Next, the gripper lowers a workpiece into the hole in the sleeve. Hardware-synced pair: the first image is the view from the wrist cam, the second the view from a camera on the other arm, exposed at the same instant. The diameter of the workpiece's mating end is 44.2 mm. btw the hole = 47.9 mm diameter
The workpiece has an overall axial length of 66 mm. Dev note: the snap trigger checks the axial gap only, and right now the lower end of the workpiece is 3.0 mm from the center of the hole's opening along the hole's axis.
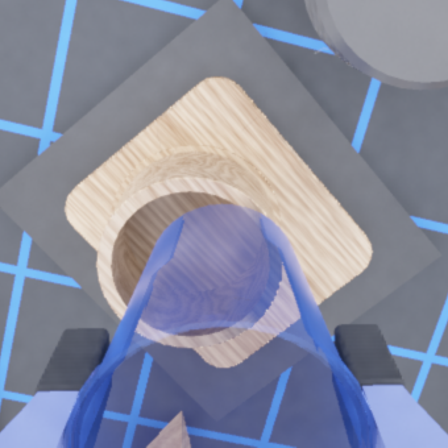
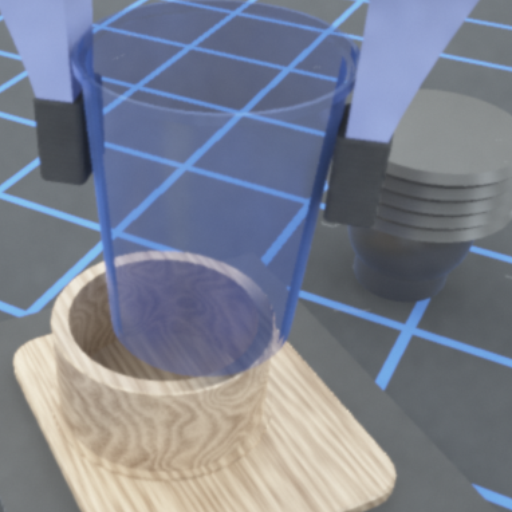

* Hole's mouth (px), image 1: (190, 266)
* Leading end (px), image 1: (223, 273)
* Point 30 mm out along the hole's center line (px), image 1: (182, 325)
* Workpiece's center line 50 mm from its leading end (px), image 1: (222, 395)
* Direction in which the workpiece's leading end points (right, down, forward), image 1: [-0.03, -0.21, 0.98]
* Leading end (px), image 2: (201, 314)
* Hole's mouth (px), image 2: (163, 315)
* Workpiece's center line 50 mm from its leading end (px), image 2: (211, 127)
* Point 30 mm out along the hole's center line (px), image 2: (164, 213)
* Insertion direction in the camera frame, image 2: [0.00, 0.74, 0.67]
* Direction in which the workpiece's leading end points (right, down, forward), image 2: [0.00, 0.74, 0.67]
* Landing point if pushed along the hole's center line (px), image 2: (200, 324)
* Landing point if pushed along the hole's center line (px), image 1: (223, 268)

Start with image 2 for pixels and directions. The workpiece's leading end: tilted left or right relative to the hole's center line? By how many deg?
0°

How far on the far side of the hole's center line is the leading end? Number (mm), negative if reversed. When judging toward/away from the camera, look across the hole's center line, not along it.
-3.1

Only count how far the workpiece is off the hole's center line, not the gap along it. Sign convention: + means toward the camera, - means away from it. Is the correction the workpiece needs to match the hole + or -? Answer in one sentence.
The correction is -.

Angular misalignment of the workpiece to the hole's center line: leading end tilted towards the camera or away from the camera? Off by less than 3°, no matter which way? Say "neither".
neither
